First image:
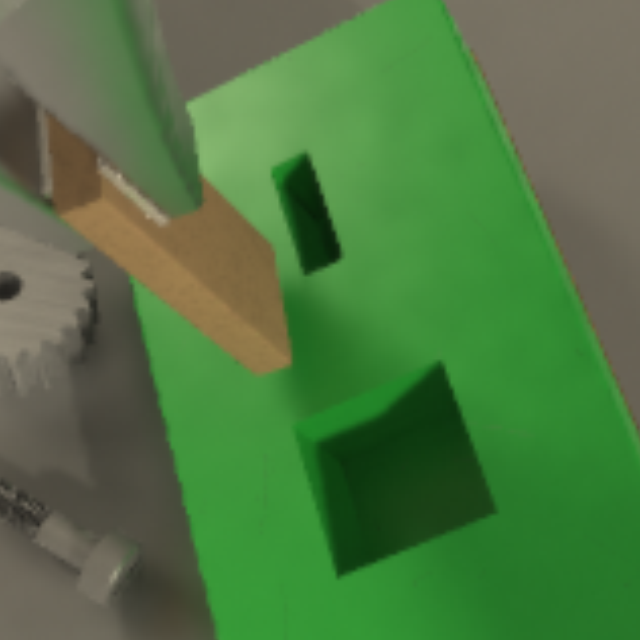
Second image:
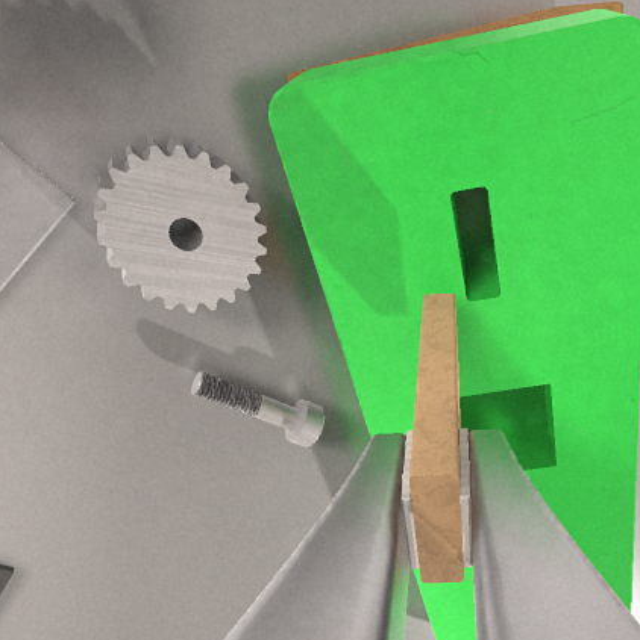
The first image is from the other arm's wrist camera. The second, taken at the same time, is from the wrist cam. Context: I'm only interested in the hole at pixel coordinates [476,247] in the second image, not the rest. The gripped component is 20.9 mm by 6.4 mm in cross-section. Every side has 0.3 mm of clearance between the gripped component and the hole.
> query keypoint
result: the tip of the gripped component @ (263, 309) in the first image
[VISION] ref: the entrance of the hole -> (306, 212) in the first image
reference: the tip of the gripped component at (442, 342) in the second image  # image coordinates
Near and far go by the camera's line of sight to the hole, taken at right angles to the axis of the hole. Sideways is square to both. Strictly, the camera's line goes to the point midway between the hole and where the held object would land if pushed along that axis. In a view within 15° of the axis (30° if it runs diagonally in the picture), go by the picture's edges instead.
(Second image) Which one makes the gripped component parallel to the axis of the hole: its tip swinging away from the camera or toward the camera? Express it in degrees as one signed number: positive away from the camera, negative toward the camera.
0

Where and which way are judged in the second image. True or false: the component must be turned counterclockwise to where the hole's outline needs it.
True

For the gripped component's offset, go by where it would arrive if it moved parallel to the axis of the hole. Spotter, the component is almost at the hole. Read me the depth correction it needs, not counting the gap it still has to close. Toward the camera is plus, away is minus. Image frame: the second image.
+17 mm

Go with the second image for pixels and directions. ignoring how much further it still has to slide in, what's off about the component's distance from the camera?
it's too far
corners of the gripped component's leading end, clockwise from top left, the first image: (236, 256), (273, 243), (292, 364), (253, 376)
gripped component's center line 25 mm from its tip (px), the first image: (189, 241)
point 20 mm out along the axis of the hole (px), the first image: (254, 154)
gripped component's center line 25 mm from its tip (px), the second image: (440, 408)
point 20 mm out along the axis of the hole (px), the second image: (480, 288)
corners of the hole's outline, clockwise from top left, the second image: (449, 192), (487, 185), (501, 296), (467, 302)
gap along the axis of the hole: 5 mm
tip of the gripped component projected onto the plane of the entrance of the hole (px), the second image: (442, 330)
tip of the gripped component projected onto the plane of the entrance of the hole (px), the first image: (277, 322)

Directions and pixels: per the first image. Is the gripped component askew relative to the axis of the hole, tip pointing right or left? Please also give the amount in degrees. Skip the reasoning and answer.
0°

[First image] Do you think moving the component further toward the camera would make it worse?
Yes
